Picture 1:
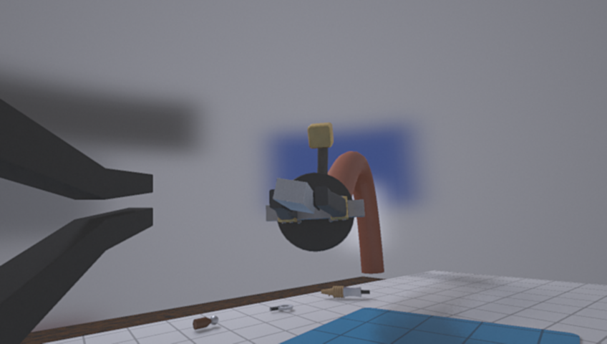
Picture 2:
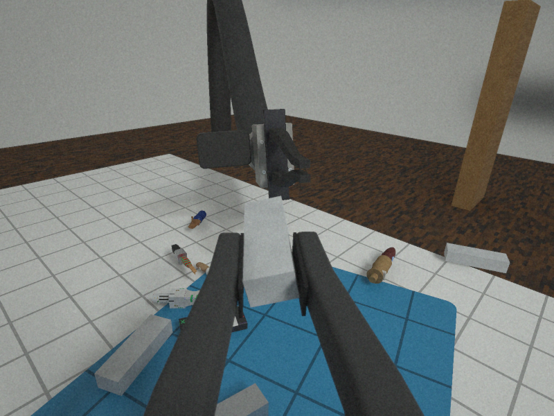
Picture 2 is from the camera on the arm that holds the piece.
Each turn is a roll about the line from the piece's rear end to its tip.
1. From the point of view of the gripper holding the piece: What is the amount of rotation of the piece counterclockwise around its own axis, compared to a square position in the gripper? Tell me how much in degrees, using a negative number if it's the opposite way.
+13
